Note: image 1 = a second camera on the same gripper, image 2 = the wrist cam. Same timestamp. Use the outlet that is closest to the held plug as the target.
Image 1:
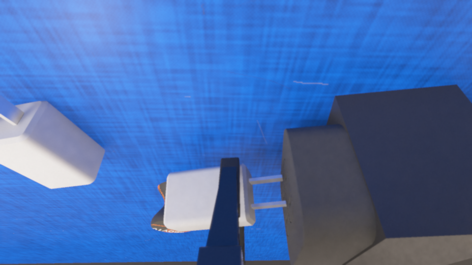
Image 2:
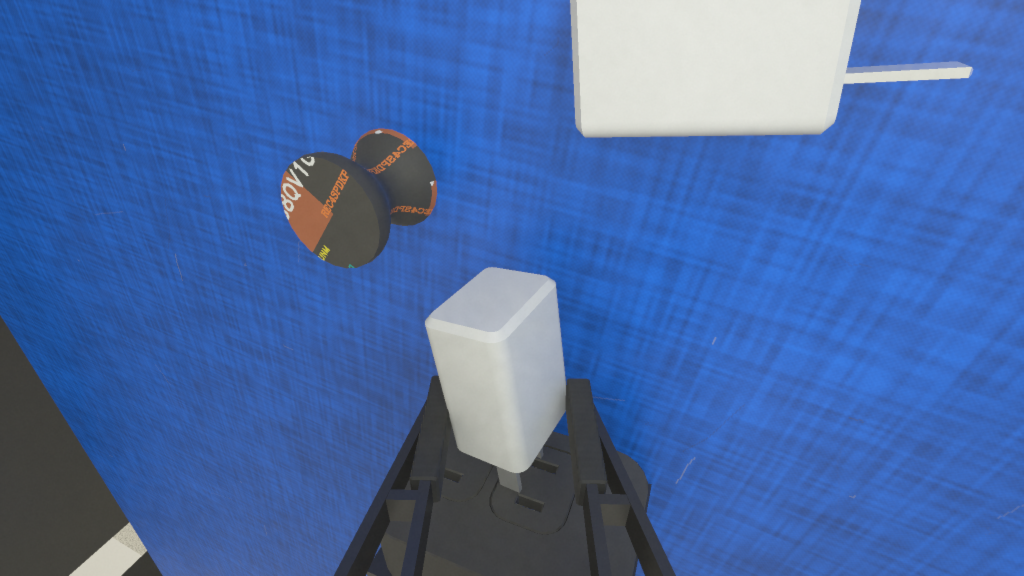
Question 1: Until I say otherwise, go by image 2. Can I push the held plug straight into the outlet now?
No. Tilt the held plug's tail end 6.4° right and 2.5° toward the camera, pivoting on its tip. Twist it 8.5° counterclockwise, as seen from its tail end. Move the held plug 4 mm right and 4 mm toward the camera. Then slide it straight in.
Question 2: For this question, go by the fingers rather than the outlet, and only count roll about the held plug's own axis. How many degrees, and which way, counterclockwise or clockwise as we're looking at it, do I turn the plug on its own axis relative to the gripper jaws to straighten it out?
30.3 degrees counterclockwise
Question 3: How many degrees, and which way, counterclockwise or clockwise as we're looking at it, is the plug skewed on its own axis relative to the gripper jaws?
30.3 degrees clockwise
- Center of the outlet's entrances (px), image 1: (287, 190)
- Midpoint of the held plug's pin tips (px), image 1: (285, 190)
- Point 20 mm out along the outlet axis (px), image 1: (244, 192)
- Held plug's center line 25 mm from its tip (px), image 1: (235, 195)
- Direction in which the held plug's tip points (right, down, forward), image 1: [0.97, -0.15, -0.18]
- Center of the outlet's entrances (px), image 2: (537, 483)
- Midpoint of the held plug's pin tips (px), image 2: (522, 470)
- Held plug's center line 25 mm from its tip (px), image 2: (511, 405)
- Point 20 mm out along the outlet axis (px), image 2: (537, 434)
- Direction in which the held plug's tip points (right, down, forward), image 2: [0.13, 0.87, 0.47]
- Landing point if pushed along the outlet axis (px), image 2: (522, 471)
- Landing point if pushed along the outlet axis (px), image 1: (286, 190)
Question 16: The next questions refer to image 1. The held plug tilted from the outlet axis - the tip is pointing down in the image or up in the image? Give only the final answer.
Up
